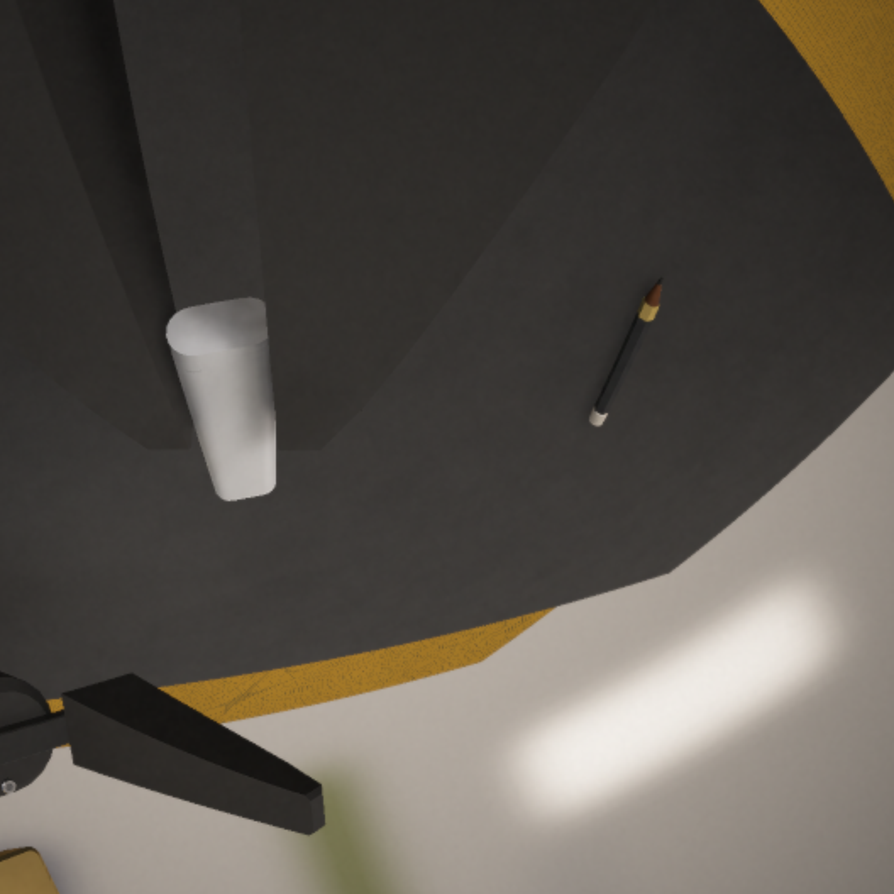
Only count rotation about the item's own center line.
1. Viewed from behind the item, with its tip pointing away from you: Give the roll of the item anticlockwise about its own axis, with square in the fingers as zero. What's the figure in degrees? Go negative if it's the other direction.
12.0
